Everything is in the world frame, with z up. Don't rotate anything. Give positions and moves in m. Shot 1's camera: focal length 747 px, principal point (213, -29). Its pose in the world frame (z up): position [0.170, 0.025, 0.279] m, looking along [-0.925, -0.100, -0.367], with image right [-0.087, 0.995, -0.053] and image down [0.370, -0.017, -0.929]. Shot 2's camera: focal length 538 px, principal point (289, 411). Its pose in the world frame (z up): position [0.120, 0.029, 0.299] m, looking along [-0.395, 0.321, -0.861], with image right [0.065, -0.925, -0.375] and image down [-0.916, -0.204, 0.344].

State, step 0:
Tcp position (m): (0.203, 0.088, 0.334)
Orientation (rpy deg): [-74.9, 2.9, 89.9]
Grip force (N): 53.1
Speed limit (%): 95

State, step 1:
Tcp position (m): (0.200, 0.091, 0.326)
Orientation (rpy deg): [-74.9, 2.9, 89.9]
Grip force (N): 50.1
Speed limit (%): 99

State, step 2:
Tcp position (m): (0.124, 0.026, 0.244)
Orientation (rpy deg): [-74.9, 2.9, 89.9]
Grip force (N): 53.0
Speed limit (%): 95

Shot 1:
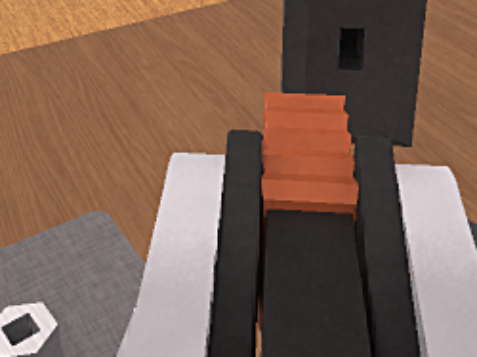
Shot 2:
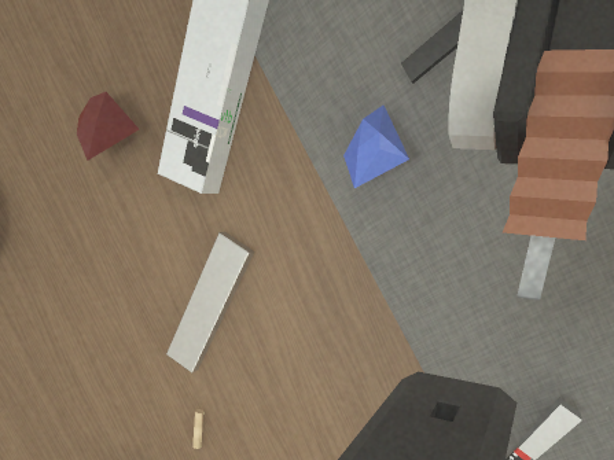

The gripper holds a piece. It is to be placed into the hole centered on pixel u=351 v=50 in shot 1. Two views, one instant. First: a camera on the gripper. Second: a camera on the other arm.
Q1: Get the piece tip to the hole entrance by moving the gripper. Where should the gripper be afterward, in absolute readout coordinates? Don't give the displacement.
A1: (0.110, 0.032, 0.244)
